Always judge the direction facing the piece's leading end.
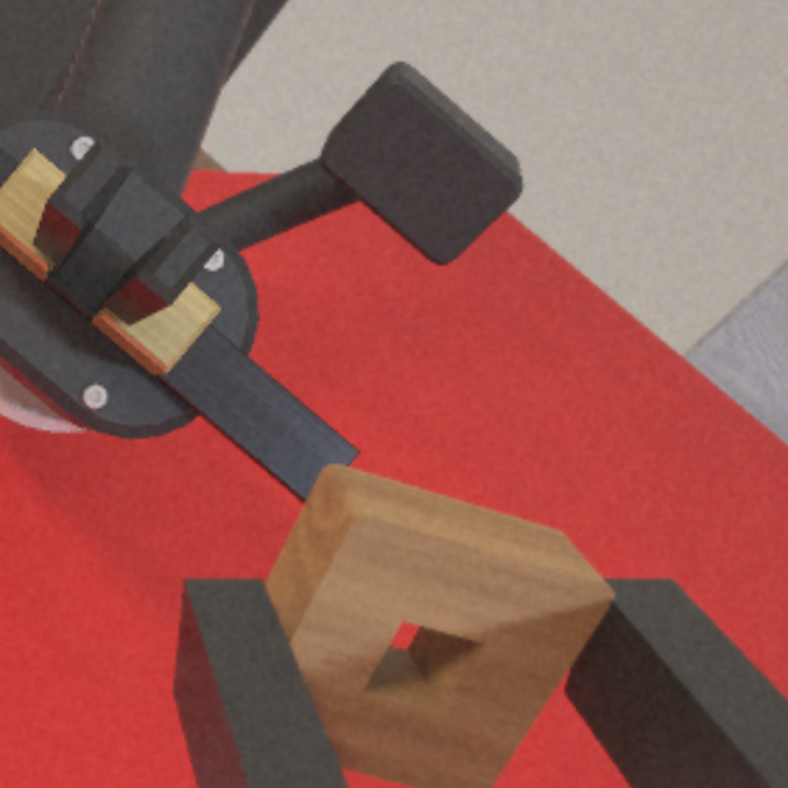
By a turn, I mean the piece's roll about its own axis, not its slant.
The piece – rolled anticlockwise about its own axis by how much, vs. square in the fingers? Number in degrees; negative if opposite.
18
